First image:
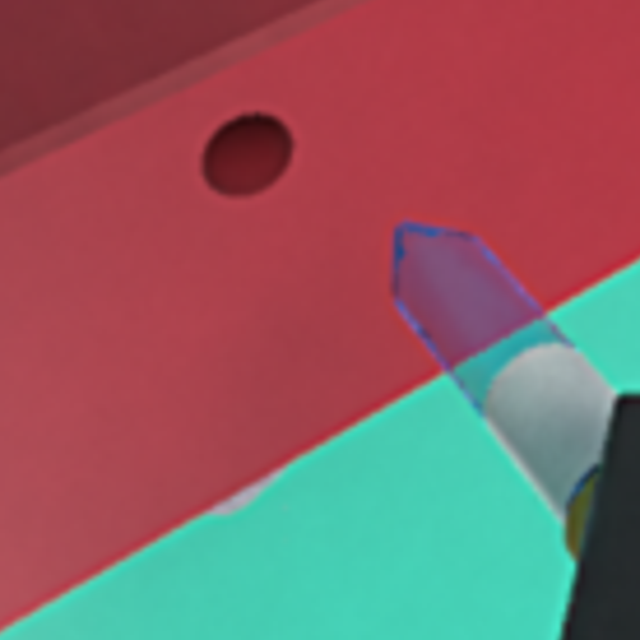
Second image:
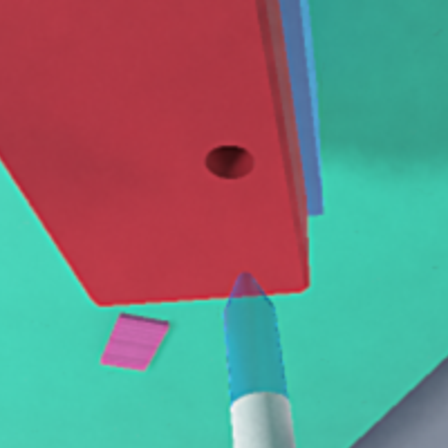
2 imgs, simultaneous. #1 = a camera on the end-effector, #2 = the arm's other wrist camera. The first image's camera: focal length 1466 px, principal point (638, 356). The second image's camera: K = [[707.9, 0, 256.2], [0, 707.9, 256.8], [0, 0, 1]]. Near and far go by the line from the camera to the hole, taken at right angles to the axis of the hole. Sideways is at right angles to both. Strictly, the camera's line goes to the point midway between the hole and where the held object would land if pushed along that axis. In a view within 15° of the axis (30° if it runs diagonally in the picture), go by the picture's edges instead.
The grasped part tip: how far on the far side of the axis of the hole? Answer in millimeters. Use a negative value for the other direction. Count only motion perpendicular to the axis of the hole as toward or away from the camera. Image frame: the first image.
-1
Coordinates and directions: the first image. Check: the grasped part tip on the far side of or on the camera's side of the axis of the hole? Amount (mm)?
1 mm to the camera's side
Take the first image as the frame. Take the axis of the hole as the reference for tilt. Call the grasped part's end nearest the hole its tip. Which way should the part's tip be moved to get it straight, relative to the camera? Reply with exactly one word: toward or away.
toward
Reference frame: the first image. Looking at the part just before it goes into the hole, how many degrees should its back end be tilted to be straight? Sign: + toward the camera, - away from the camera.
-7.8°
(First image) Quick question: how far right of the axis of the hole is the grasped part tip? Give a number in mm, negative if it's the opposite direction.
+7
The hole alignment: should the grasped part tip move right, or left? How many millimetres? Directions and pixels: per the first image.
7 mm left
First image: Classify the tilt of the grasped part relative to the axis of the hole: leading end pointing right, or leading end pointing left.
right
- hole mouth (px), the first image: (248, 155)
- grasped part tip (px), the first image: (404, 232)
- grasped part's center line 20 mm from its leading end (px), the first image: (495, 343)
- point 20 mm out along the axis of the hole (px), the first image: (334, 260)
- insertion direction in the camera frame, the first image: [-0.57, -0.59, 0.57]
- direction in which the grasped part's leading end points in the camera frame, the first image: [-0.50, -0.53, 0.68]
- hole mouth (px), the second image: (229, 162)
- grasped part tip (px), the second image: (245, 275)
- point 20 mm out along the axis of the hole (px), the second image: (226, 241)
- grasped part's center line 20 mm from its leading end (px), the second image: (255, 365)
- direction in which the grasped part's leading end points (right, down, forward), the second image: [-0.10, -0.77, 0.63]
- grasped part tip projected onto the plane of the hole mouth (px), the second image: (247, 181)
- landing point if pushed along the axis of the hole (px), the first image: (295, 110)
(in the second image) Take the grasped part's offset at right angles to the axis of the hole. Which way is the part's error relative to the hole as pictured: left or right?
Right
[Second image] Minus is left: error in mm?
4 mm
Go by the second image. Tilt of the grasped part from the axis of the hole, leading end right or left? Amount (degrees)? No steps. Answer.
6.2° left
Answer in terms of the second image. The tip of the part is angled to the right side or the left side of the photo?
It is angled to the left side.
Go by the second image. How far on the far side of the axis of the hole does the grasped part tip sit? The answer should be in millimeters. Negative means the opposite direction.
+6
